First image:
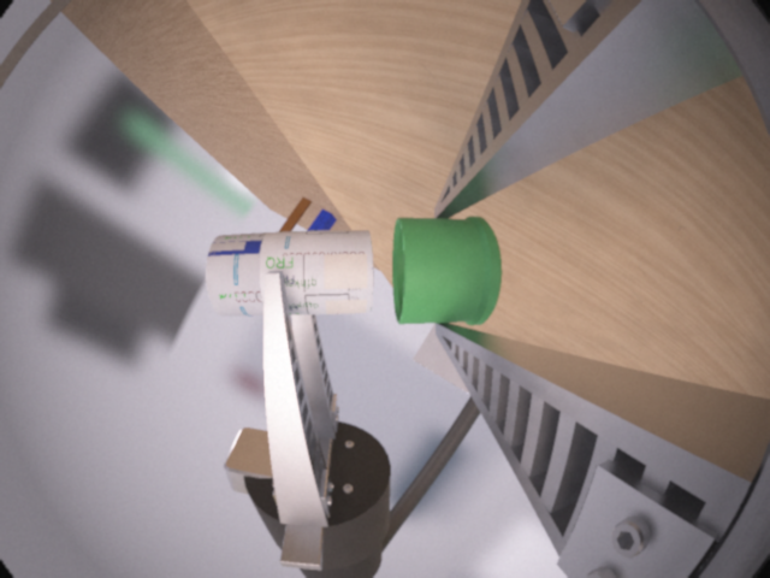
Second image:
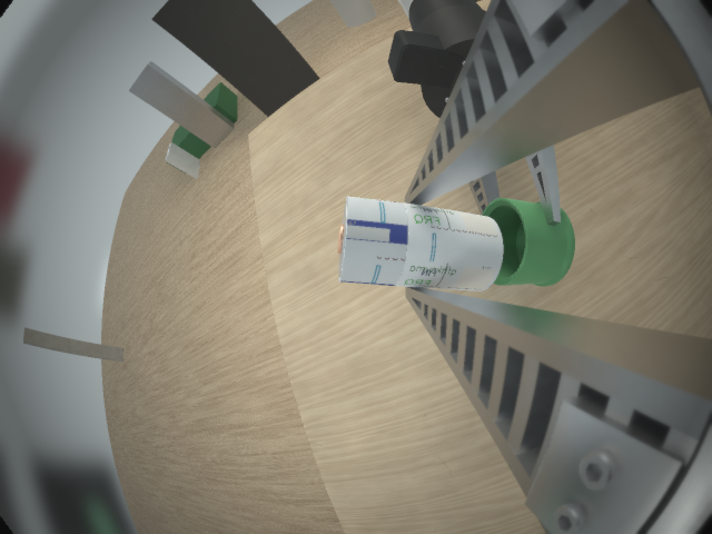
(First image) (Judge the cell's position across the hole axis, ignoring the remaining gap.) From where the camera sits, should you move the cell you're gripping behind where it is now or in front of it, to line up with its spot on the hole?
In front
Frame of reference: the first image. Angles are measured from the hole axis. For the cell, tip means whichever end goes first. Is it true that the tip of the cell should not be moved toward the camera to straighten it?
No
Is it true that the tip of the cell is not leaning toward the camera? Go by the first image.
Yes
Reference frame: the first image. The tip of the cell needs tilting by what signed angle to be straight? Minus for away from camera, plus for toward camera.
+4.8°
